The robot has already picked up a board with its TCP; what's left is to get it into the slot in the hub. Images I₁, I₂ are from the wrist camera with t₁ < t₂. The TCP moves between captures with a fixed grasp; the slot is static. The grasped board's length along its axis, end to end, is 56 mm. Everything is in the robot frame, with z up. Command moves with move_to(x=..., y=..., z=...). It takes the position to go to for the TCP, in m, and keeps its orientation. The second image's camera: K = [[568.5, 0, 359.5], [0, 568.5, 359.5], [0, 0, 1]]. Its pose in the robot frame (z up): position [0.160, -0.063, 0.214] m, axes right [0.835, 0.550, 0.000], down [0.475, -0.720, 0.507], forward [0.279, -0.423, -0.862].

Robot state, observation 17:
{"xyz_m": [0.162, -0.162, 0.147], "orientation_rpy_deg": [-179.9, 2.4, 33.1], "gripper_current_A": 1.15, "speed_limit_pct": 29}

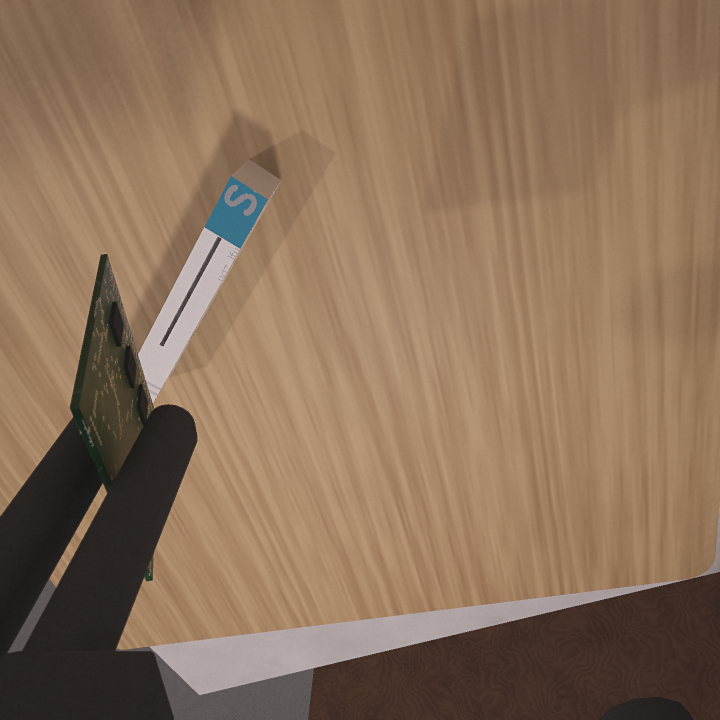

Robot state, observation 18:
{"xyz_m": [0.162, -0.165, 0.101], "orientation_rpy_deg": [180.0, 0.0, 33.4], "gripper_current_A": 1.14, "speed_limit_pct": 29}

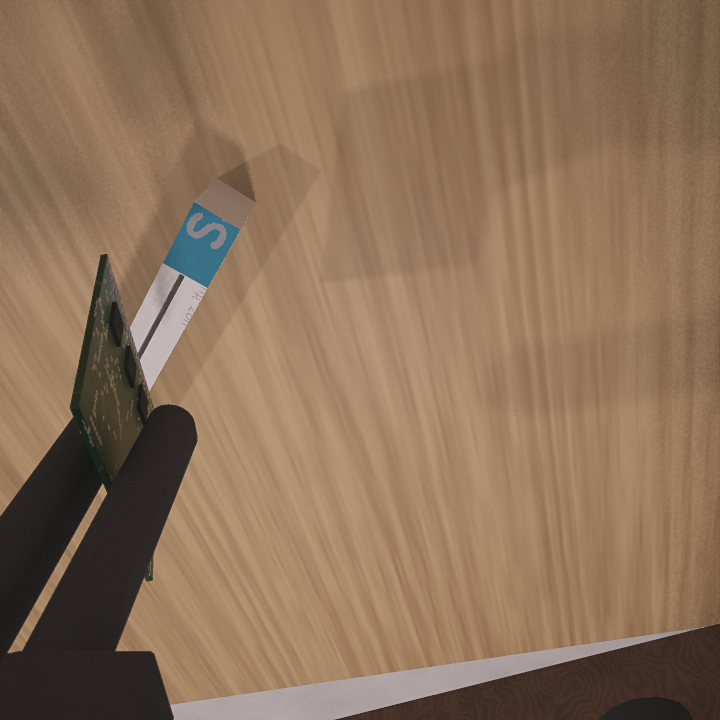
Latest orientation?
[180.0, 0.0, 33.4]
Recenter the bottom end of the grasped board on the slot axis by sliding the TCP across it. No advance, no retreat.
move_to(x=0.162, y=-0.188, z=0.101)
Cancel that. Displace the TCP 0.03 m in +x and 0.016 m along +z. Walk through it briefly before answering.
Now at [0.162, -0.165, 0.101]
Move by [0.030, 0.000, 0.016]
x: 0.162 + 0.030 = 0.192
y: -0.165 + 0.000 = -0.165
z: 0.101 + 0.016 = 0.117
Answer: move_to(x=0.192, y=-0.165, z=0.117)
